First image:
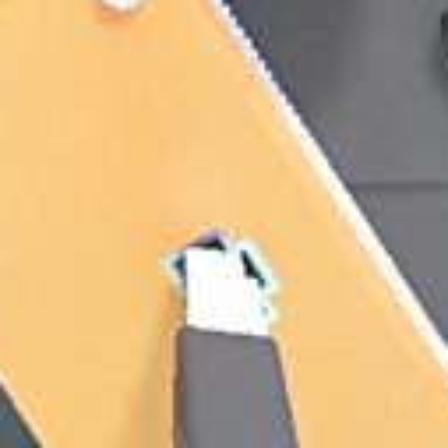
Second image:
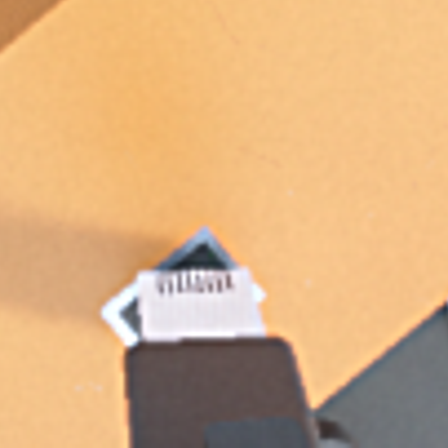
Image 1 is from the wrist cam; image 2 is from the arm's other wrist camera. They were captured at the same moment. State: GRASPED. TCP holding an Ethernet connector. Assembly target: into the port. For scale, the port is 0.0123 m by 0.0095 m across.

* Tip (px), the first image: (211, 292)
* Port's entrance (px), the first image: (219, 288)
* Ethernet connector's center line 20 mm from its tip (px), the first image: (229, 426)
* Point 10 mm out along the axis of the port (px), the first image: (234, 345)
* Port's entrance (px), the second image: (182, 303)
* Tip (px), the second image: (195, 303)
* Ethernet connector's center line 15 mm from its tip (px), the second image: (213, 400)
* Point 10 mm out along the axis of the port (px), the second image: (199, 372)
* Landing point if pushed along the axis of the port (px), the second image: (191, 288)
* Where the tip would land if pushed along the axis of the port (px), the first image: (208, 279)

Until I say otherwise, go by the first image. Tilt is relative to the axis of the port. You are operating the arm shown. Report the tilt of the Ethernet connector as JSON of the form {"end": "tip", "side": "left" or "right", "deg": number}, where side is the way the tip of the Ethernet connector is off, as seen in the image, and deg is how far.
{"end": "tip", "side": "right", "deg": 5.3}

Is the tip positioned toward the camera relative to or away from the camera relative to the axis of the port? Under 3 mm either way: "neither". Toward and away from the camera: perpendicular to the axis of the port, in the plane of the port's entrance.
neither

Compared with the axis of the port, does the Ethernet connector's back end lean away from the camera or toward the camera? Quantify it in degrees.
Away, 1.6 degrees

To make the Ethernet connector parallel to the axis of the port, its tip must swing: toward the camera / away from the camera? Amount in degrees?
Away, 1.6 degrees

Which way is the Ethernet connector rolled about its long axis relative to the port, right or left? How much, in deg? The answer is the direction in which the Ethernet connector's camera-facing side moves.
Right, 33.9 degrees

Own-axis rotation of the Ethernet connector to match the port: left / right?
Left

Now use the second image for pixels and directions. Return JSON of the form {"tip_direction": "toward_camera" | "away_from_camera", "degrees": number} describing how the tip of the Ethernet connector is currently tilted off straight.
{"tip_direction": "away_from_camera", "degrees": 5.0}

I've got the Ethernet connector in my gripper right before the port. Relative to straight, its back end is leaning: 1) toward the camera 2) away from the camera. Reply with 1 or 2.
1
